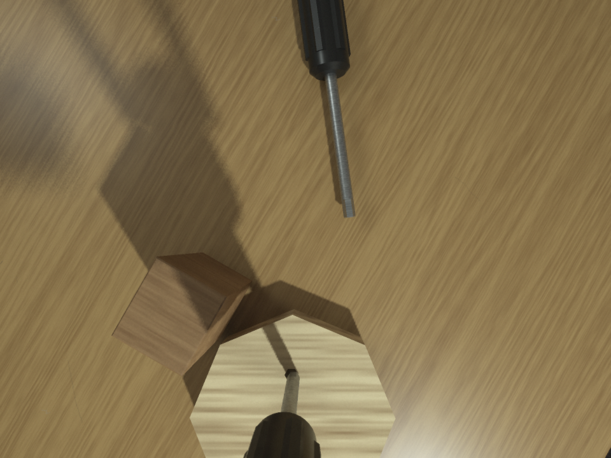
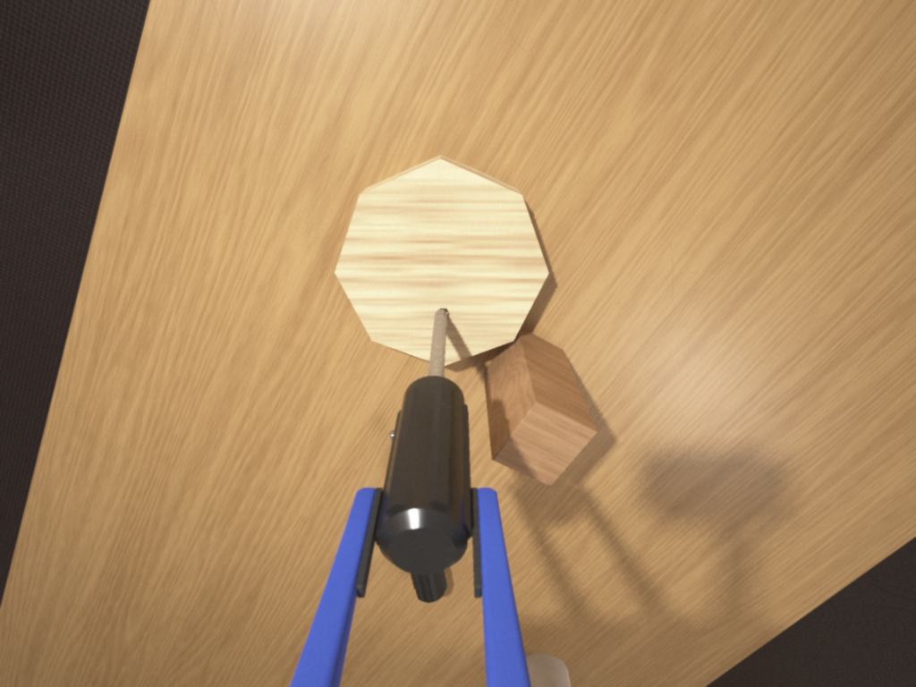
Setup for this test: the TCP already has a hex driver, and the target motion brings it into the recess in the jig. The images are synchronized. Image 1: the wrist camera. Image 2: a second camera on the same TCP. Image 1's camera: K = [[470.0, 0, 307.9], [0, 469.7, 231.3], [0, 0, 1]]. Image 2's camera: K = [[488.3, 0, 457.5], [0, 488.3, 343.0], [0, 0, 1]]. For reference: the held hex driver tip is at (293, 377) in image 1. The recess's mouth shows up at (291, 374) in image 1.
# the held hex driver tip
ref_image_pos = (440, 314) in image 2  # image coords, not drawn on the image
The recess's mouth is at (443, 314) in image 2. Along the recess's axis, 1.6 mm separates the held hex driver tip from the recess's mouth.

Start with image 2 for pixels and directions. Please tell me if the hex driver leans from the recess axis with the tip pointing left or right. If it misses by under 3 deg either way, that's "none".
none

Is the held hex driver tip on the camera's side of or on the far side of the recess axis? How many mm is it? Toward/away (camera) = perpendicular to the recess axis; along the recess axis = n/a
camera's side, 0.5 mm

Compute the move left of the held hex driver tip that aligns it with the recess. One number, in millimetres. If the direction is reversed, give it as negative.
-1.3

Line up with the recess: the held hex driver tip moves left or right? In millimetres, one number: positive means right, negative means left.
1.3
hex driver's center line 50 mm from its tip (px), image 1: (288, 411)
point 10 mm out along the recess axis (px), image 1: (290, 380)
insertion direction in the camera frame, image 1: [0.01, 0.02, 1.00]
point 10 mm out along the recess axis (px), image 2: (442, 321)
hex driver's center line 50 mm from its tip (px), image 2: (437, 359)
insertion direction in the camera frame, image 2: [0.00, -0.45, 0.89]
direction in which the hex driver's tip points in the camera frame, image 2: [0.00, -0.45, 0.89]
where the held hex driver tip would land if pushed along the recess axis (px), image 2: (441, 312)
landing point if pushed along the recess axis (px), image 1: (293, 376)
